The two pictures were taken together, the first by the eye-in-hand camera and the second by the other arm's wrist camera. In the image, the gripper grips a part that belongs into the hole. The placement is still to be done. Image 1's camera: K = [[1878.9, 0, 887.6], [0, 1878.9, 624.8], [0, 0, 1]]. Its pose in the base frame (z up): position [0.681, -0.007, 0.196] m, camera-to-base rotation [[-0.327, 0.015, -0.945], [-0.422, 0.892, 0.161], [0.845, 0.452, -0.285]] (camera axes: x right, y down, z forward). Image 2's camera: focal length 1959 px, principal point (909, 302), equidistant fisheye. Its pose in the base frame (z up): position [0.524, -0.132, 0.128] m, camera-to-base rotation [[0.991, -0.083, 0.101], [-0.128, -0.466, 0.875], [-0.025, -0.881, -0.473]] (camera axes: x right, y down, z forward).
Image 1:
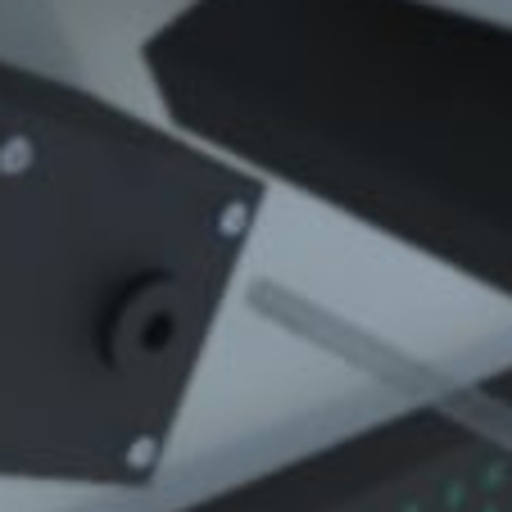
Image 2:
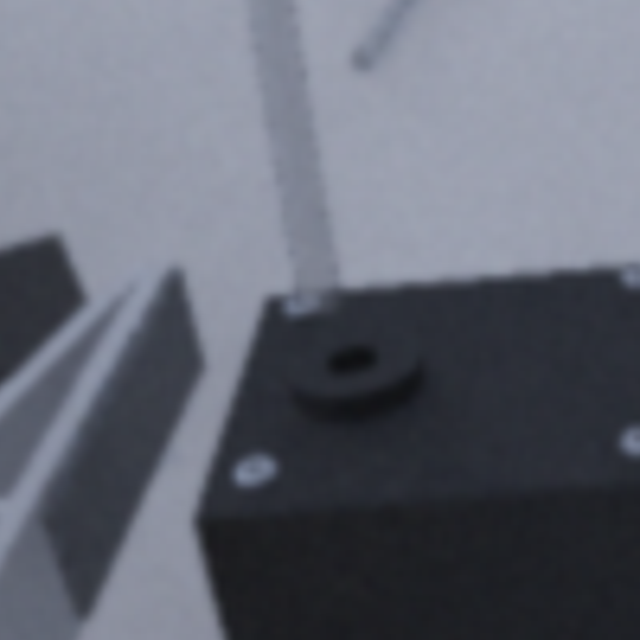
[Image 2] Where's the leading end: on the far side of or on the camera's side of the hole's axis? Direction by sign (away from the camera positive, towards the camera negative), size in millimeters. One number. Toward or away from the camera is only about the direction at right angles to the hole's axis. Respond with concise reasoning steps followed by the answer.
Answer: Image 2: leading end at (321, 304), hole at (352, 360)
Image 1: leading end at (257, 293), hole at (158, 331)
Let g be the gap along the axis, d the offset away from image 2's camera, and s the offset to the right in image 2
s ≈ -1.9 mm
In image 2 it looks 5.6 mm out along the axis: 0.88 g + 0.47 d = 5.6
In image 1 it looks -10.0 mm across the axis (down is positive): 0.91 d + 0.42 s = -10.0
Solving: g = 11.8 mm, d = -10.1 mm
So: -10.1
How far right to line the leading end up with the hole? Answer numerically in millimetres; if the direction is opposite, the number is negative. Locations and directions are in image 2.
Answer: 1.9
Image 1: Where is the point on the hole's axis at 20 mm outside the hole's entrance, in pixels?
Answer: (278, 398)
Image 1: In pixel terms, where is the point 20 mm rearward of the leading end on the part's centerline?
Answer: (383, 360)
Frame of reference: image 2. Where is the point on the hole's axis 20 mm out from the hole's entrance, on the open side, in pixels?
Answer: (320, 175)
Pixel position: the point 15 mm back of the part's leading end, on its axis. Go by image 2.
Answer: (295, 153)
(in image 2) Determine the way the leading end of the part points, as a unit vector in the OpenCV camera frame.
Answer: [0.03, 0.88, 0.47]
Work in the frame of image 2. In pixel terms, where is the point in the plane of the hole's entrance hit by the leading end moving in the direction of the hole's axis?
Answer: (342, 414)
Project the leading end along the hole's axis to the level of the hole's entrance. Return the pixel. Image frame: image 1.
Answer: (186, 255)
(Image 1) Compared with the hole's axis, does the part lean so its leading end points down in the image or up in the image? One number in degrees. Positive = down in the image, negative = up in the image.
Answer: 0
